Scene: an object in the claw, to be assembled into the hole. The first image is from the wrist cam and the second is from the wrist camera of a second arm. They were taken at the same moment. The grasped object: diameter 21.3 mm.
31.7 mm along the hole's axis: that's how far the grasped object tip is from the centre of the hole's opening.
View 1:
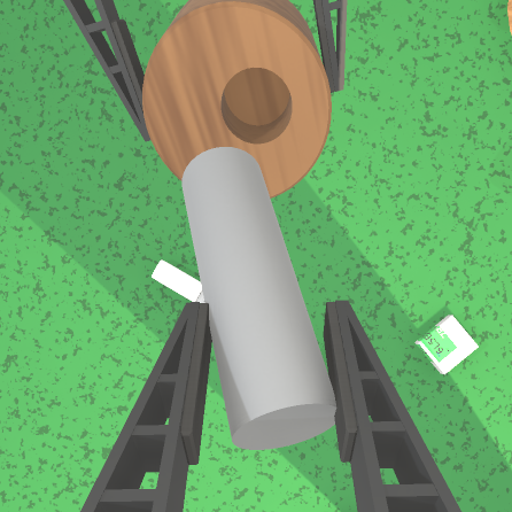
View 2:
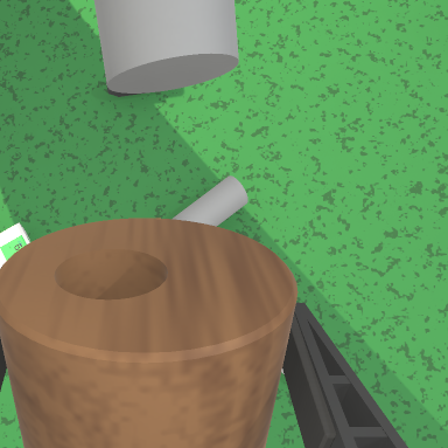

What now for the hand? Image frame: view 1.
Tilt the object's tail end 14.2° left and 13.6° closer to the camera, pivoting on its tip. Move the object 7.8 mm right and 9.7 mm closer to the camera. Then slide it straight in.
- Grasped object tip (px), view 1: [222, 182]
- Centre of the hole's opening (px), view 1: [256, 107]
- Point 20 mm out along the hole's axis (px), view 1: [256, 132]
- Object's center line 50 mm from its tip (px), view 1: [263, 340]
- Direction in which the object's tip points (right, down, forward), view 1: [-0.23, -0.84, 0.49]
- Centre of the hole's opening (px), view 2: [111, 271]
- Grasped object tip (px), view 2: [172, 75]
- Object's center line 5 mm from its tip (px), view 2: [168, 40]
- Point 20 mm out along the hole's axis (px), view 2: [106, 161]
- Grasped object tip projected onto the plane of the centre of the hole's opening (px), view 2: [166, 258]
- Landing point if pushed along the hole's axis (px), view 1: [228, 137]
